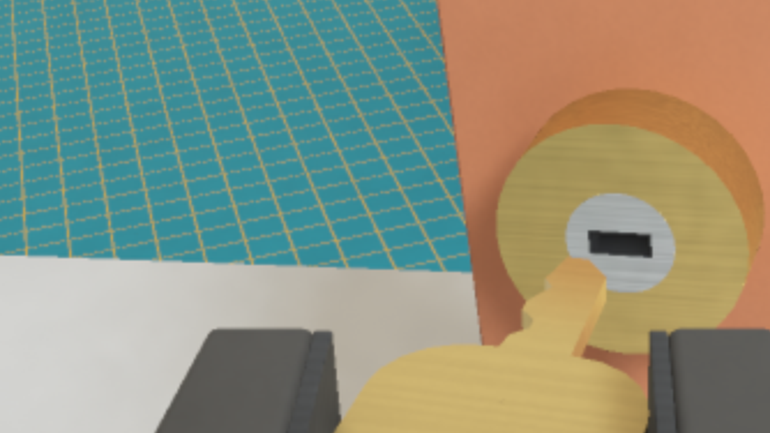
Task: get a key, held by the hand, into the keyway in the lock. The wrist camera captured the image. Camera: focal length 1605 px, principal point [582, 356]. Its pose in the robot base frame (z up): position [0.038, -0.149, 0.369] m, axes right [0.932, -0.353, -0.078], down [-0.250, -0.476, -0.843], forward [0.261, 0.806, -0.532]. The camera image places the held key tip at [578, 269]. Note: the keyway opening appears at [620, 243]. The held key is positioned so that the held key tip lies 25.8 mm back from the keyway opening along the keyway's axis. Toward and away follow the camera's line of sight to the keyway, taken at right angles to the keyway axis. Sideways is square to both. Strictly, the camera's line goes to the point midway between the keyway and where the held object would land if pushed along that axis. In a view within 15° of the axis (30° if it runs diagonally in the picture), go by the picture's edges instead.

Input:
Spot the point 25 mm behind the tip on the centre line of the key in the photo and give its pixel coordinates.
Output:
[510, 408]

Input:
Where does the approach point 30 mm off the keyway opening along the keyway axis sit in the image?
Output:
[545, 385]

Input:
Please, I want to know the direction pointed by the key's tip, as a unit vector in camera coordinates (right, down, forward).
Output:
[0.23, -0.52, 0.82]

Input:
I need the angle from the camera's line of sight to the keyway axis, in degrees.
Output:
32 degrees

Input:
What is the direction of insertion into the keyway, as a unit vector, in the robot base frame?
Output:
[0.59, 0.80, 0.00]

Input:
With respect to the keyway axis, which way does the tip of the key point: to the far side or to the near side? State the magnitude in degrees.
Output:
Far side, 2 degrees

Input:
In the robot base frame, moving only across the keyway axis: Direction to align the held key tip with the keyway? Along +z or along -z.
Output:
-z

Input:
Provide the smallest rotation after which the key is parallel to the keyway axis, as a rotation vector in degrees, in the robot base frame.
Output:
[1, -1, -2]

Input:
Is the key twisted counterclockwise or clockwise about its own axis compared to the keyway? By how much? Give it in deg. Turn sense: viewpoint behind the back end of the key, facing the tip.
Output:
Clockwise, 4 degrees

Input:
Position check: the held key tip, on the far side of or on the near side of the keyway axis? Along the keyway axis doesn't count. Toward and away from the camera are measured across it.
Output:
Near side
